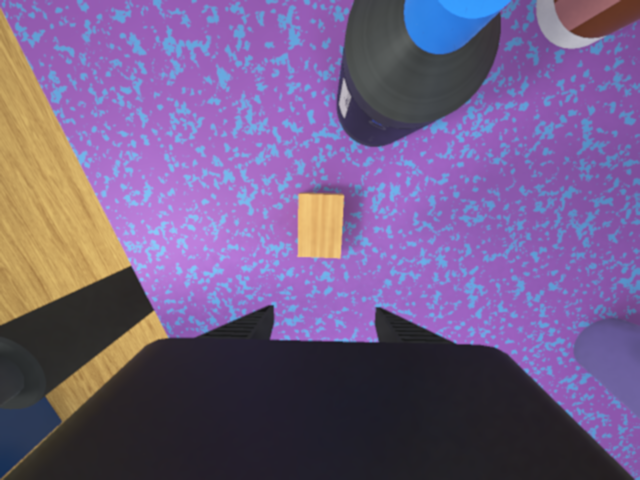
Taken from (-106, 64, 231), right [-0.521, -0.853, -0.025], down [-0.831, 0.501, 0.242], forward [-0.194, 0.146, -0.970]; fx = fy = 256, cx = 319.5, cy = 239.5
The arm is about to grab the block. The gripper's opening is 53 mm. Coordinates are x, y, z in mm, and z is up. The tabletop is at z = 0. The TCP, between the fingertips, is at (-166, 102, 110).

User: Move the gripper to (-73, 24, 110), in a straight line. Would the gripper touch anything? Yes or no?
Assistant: Yes

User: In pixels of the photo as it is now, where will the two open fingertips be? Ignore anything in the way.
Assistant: (305, 51) and (434, 51)

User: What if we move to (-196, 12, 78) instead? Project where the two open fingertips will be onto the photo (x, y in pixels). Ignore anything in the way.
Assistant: (431, 256) and (518, 257)

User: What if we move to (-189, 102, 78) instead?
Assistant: (302, 315) and (382, 317)

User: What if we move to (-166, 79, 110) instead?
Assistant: (311, 292) and (415, 294)

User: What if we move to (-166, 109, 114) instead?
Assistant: (260, 324) and (363, 327)

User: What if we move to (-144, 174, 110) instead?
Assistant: (142, 341) and (237, 344)

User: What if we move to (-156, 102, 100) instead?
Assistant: (267, 290) and (362, 292)

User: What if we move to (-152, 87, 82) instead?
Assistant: (290, 260) and (377, 261)
